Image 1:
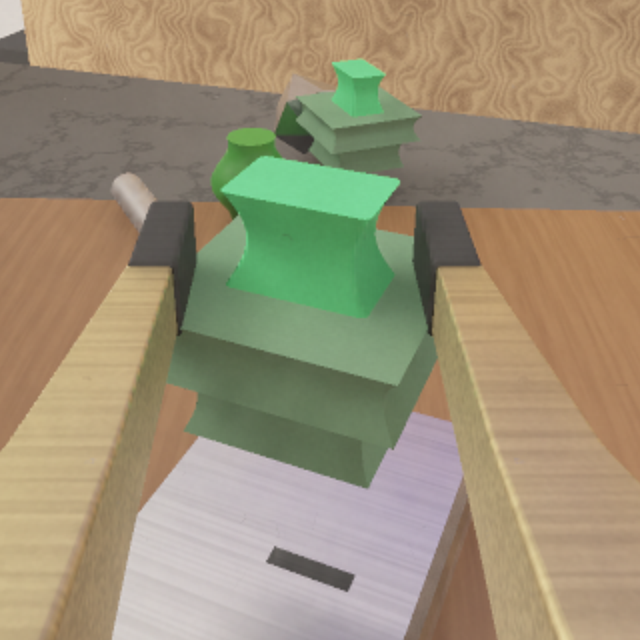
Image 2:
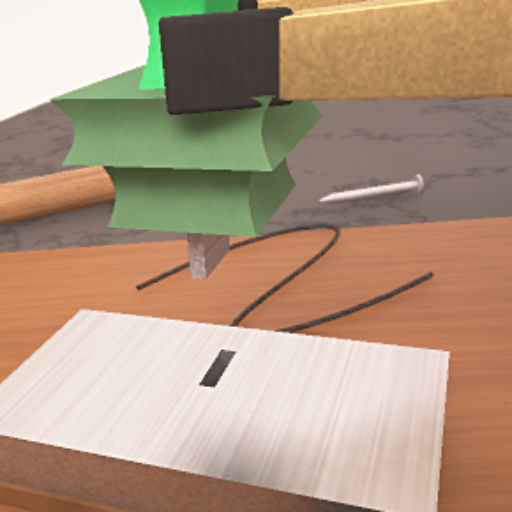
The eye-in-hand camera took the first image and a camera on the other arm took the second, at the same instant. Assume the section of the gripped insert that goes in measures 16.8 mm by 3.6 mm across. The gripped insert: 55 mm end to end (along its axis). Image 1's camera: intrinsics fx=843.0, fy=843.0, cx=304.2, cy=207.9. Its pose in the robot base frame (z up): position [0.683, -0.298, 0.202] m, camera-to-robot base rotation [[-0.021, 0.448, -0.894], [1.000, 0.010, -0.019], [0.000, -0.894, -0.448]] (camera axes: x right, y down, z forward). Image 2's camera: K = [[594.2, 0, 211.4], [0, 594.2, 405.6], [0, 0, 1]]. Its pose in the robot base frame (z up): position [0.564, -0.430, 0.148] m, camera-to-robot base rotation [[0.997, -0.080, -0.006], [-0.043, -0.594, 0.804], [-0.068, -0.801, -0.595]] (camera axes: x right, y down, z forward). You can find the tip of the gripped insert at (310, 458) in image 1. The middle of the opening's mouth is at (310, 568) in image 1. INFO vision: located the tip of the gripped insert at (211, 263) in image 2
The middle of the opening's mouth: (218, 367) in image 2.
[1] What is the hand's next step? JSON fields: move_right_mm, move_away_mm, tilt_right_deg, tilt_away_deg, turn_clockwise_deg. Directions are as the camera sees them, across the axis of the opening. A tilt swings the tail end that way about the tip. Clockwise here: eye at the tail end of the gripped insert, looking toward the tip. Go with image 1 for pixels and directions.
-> {"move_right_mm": 0.1, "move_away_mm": 0.2, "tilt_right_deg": 0, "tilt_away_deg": 0, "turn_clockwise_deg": 0}

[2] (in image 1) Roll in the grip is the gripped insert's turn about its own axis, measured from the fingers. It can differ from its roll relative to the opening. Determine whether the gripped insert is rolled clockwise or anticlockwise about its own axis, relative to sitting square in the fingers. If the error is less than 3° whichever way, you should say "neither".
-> clockwise
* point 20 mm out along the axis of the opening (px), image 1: (310, 493)
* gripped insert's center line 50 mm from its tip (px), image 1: (311, 214)
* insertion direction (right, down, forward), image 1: [0.00, 0.89, 0.45]
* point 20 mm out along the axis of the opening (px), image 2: (213, 298)
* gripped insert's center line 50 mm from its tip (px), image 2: (192, 4)
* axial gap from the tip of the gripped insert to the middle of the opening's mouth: 29 mm
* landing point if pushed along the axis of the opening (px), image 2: (218, 367)
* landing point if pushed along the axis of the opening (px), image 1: (309, 569)

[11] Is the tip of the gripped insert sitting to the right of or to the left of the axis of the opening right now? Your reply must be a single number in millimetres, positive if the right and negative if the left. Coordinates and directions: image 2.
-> 0

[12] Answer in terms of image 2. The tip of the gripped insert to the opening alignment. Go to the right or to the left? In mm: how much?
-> 0 mm
